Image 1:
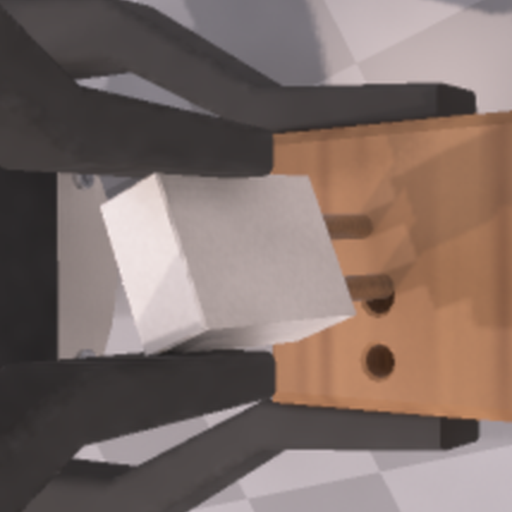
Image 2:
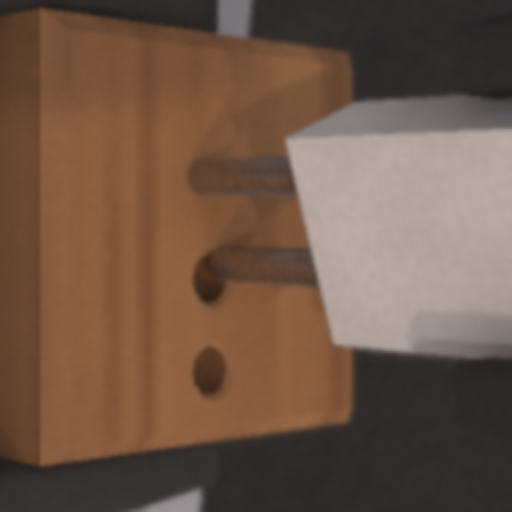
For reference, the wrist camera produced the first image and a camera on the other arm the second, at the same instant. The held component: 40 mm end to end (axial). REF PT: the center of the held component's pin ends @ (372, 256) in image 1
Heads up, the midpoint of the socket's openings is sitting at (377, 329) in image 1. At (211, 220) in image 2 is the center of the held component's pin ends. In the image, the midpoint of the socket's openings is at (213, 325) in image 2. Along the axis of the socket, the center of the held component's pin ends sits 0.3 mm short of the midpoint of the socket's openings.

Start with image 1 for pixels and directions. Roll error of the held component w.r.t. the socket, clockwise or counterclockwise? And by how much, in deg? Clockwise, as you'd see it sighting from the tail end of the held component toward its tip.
Counterclockwise, 21 degrees

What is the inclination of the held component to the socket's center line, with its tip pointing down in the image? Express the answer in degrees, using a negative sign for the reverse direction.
-1

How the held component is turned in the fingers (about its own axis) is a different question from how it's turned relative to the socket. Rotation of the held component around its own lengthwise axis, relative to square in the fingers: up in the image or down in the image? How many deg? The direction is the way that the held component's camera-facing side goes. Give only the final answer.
Up, 21 degrees

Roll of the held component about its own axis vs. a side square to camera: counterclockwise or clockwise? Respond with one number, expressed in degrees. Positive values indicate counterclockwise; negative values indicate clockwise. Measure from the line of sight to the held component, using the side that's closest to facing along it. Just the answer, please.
20

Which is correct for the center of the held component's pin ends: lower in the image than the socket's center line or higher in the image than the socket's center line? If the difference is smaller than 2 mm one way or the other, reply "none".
Higher
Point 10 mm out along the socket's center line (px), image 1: (330, 333)
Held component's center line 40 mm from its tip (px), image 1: (151, 265)
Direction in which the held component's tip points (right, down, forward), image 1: [0.68, -0.03, 0.73]
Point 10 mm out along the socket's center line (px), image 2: (302, 330)
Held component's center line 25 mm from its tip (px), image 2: (458, 224)
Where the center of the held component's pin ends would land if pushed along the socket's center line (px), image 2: (209, 220)
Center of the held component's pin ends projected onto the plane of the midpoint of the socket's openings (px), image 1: (373, 256)
